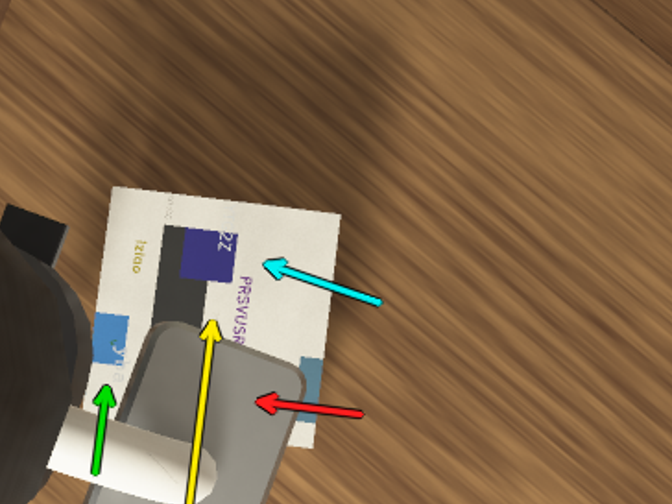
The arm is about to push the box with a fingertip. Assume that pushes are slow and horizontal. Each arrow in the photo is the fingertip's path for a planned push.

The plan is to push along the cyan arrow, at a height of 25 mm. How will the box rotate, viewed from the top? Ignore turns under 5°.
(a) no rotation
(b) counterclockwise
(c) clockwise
b
